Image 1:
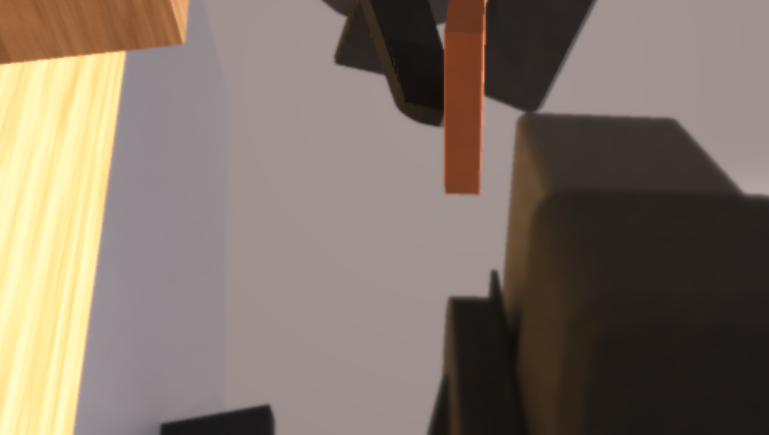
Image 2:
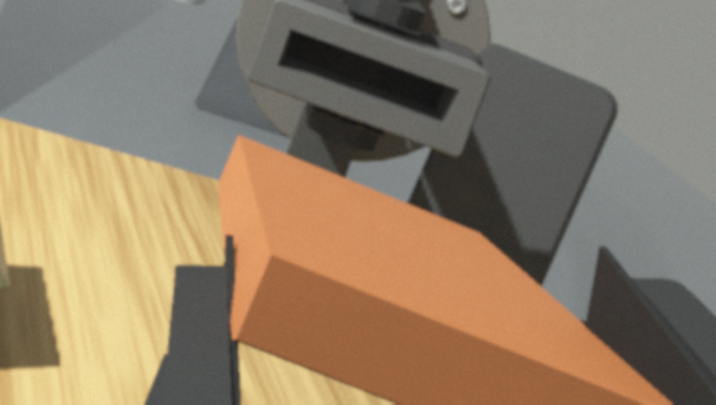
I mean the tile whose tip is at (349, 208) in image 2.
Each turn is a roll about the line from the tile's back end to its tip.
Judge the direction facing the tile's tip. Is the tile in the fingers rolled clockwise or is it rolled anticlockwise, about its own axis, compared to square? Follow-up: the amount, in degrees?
20° anticlockwise
